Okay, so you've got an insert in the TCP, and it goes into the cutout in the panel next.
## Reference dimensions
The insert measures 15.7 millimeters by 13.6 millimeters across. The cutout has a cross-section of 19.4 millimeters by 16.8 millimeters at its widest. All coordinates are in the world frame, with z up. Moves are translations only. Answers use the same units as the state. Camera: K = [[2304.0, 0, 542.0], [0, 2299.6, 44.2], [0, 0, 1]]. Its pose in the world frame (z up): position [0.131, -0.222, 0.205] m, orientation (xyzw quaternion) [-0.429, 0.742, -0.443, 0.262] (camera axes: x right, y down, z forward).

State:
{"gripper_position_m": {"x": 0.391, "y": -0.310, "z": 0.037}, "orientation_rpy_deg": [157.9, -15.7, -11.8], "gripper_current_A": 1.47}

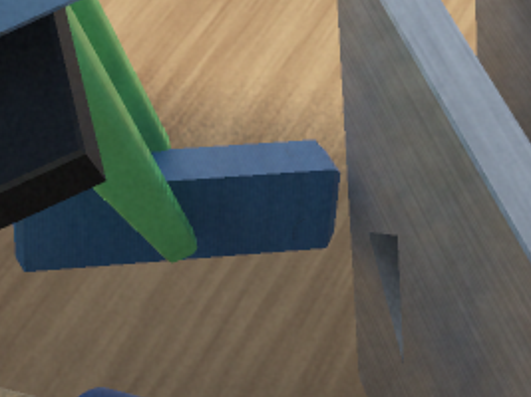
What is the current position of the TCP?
{"x": 0.391, "y": -0.310, "z": 0.037}
